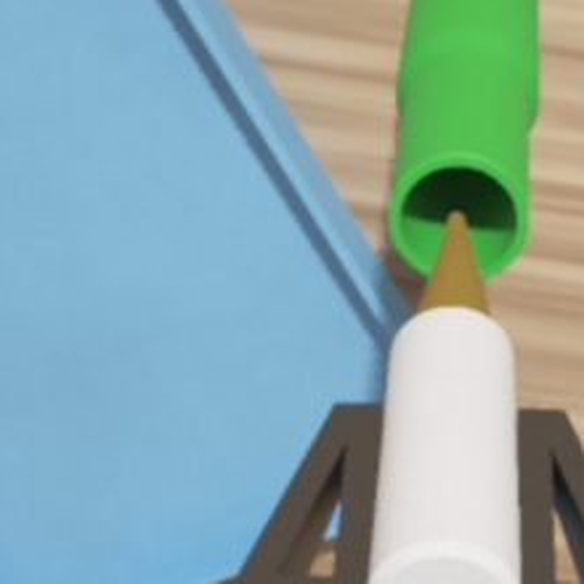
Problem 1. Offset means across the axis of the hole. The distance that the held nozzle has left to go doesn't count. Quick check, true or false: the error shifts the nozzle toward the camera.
True
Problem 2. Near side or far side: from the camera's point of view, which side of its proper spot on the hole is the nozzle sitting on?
Near side
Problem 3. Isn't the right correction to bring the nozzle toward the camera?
No
